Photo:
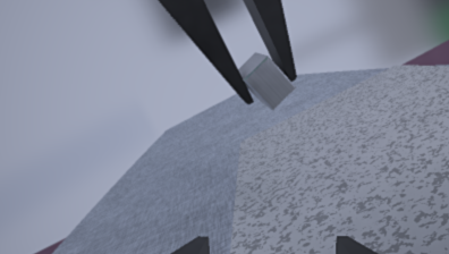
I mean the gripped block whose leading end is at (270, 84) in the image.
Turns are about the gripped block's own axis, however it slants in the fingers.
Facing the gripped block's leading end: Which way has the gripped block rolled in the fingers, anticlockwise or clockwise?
Anticlockwise

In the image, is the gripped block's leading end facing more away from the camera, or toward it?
Toward
